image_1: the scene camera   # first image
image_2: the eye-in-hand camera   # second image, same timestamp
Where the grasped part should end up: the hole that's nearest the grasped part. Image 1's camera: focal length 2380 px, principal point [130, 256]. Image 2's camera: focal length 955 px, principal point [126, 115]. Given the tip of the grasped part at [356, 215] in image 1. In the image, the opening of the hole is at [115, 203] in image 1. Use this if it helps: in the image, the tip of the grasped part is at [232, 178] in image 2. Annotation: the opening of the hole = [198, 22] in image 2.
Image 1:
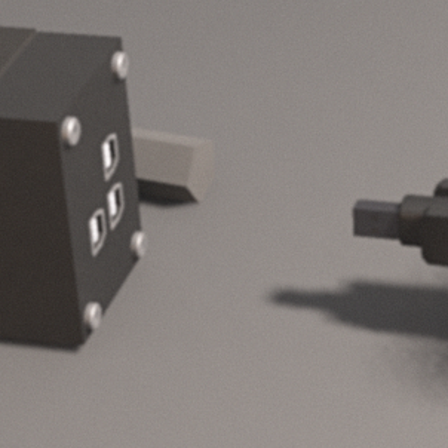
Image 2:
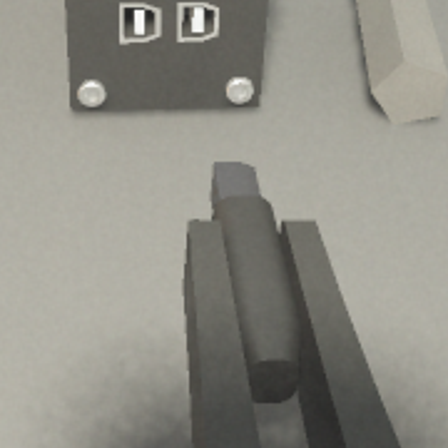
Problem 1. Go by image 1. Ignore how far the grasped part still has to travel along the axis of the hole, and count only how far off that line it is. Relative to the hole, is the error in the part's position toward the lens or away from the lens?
Toward the lens
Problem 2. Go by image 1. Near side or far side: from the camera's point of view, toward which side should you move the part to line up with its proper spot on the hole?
Far side
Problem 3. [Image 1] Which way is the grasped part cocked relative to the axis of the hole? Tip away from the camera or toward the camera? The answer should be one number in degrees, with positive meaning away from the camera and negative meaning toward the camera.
0.0
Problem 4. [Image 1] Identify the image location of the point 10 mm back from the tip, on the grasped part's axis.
[395, 219]
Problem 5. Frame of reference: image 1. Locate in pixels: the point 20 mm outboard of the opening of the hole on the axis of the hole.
[188, 210]
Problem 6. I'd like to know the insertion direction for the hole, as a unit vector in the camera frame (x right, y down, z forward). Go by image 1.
[-0.94, -0.09, 0.33]
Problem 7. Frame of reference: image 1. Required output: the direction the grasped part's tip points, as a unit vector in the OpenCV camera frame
[-0.94, -0.10, 0.33]
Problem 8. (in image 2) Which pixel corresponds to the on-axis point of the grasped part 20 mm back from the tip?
[247, 254]
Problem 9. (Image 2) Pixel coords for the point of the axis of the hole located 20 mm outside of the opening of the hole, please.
[206, 65]
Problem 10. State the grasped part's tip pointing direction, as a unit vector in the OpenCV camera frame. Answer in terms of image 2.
[-0.03, -0.55, 0.83]
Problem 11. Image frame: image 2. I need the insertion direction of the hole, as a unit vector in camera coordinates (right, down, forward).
[-0.03, -0.55, 0.83]
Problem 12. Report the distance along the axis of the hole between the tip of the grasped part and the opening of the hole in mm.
65 mm
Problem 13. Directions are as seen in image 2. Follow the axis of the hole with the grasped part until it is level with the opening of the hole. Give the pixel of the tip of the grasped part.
[199, 10]
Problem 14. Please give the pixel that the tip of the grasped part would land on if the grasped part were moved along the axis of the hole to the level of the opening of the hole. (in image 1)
[114, 193]
